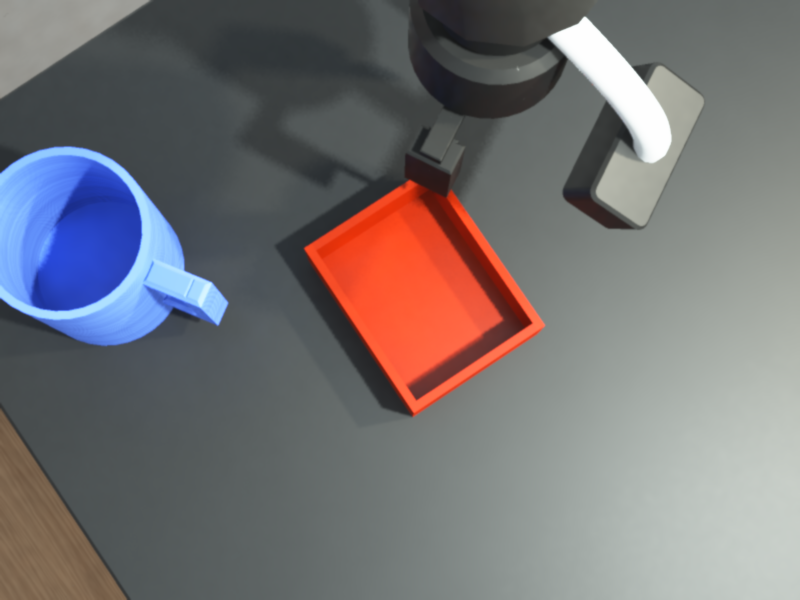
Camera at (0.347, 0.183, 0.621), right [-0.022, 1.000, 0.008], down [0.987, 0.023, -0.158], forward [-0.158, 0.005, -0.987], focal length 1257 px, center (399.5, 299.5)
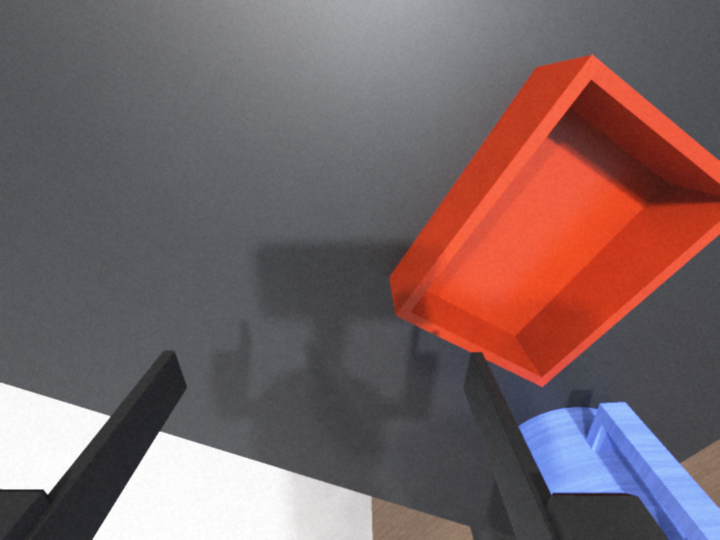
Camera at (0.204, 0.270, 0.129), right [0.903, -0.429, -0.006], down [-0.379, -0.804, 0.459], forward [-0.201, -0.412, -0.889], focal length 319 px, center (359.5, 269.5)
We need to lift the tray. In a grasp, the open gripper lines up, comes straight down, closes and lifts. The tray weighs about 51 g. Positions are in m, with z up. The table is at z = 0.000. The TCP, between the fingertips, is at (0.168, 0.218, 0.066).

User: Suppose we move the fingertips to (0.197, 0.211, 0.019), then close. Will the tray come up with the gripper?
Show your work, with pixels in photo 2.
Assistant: Open fingertips: (311, 268) and (507, 269)
Their height above the table: 0.019 m
Way in: clear.
The fingers overlap it by 0.011 m from their tips.
Width at the pads: 0.011 m
Once gripped, the pads press on it head-on.
Weight: about 51 g
Center of mass: (534, 240), 0.046 m horizontally from the middle of where it's gripped
The pads can hold that.
Answer: Yes
